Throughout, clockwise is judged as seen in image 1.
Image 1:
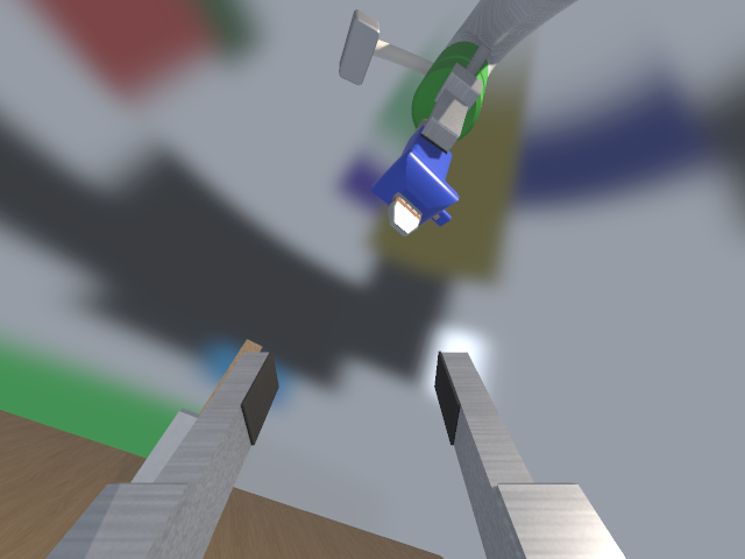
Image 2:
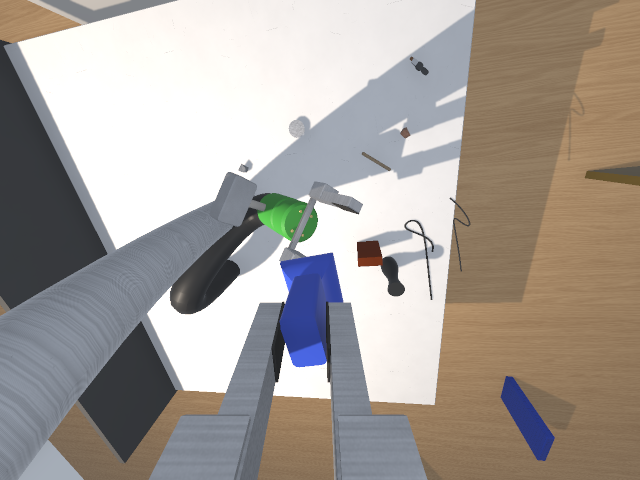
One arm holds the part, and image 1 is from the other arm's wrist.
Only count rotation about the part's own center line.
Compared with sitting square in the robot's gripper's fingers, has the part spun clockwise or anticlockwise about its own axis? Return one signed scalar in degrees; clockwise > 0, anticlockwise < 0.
12
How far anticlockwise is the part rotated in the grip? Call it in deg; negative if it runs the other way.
-12
